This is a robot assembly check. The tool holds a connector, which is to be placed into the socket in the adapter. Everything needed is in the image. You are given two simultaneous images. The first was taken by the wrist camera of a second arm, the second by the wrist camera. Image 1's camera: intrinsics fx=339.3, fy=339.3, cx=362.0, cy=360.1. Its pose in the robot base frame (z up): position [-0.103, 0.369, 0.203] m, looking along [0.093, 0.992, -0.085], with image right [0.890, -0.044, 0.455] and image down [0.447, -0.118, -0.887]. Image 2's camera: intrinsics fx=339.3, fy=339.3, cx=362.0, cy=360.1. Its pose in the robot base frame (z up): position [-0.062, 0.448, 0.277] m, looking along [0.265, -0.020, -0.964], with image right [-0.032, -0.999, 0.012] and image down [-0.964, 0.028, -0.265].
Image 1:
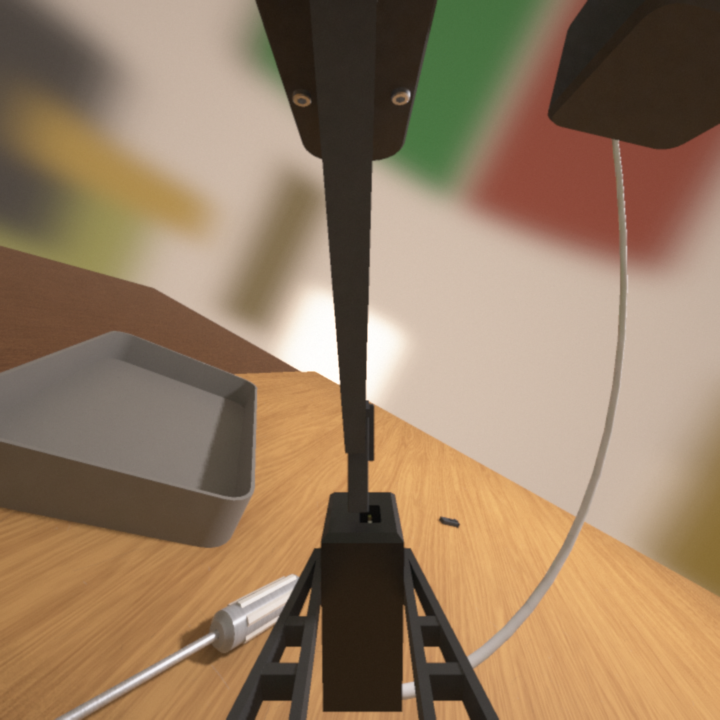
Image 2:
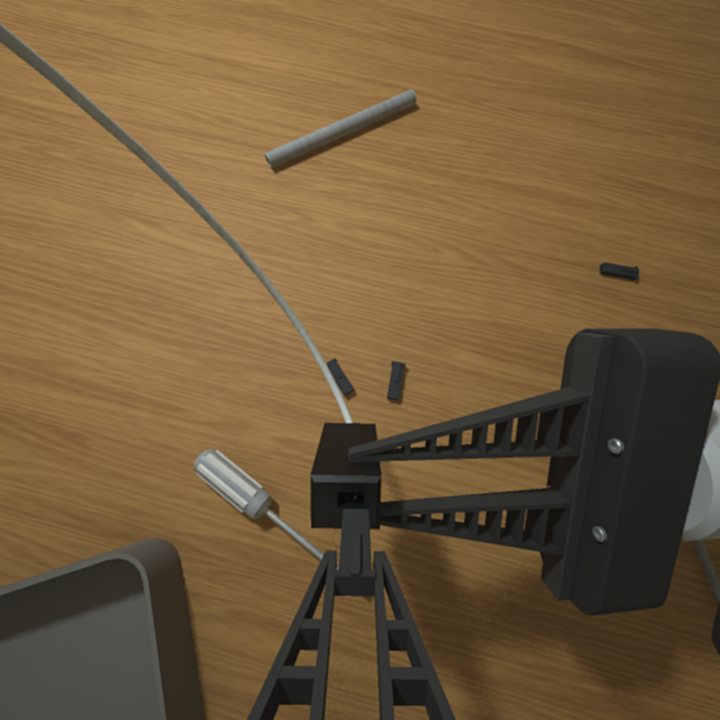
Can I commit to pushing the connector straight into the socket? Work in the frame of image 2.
Not yet. Move the connector 2 mm left and 3 mm toward the camera. Then guide it straight in.
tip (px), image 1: [358, 504]
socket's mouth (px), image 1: [369, 513]
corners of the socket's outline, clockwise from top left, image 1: [359, 504], [379, 504], [381, 523], [359, 523]
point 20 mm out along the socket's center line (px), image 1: [370, 437]
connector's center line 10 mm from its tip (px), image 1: [358, 465]
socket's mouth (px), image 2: [350, 500]
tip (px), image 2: [356, 515]
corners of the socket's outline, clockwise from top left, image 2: [337, 492], [364, 492], [364, 508], [337, 507]
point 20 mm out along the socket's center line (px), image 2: [348, 546]
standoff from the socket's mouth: 3 mm
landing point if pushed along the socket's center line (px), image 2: [356, 508]
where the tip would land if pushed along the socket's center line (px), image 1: [358, 517]
